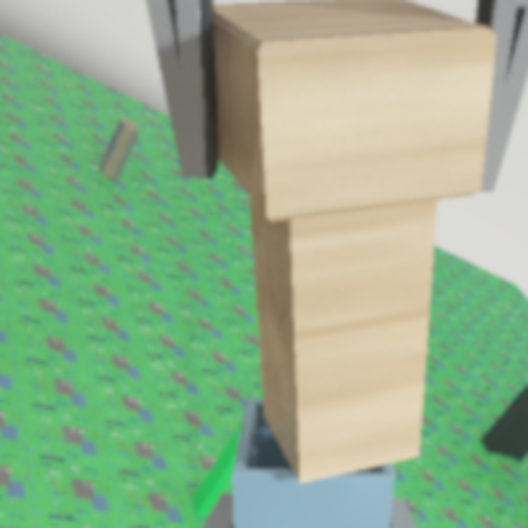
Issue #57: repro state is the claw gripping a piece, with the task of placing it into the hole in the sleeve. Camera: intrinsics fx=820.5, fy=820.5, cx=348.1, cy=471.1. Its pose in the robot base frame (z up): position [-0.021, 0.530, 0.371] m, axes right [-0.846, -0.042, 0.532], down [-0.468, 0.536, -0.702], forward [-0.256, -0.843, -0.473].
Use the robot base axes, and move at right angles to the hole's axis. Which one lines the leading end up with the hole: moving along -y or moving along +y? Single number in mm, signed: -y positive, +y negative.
+2.6
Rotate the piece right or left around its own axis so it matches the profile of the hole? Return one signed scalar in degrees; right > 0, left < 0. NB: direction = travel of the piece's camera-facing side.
-20
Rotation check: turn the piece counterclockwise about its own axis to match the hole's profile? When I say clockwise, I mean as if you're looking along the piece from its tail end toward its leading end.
no
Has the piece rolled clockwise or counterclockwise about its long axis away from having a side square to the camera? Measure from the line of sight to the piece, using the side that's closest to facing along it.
counterclockwise
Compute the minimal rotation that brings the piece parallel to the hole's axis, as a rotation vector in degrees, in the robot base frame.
[4, -2, -2]
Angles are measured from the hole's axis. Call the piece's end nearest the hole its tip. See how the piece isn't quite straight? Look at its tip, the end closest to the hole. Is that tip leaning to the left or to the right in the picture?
Right
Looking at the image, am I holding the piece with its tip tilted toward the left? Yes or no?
No
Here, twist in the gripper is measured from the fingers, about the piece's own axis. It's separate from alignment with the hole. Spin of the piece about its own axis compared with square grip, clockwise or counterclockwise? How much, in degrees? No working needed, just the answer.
counterclockwise, 20°
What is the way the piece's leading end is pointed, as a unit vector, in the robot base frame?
[-0.52, -0.09, -0.85]
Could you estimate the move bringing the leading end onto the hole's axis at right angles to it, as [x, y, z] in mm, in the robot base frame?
[4.6, -2.6, -2.6]
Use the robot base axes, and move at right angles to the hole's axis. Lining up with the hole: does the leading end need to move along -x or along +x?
+x
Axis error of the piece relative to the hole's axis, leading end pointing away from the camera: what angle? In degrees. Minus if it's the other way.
+5
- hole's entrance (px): [314, 435]
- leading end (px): [338, 435]
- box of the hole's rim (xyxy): [246, 403, 381, 471]
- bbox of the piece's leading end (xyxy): [264, 393, 418, 483]
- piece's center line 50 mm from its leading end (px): [338, 204]
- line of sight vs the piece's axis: 55°
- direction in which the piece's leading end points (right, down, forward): [-0.01, 0.79, 0.61]
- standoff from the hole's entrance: 1.9 mm
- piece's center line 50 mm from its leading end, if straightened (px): [350, 197]
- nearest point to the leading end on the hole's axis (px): [315, 427]
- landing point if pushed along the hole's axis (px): [338, 442]
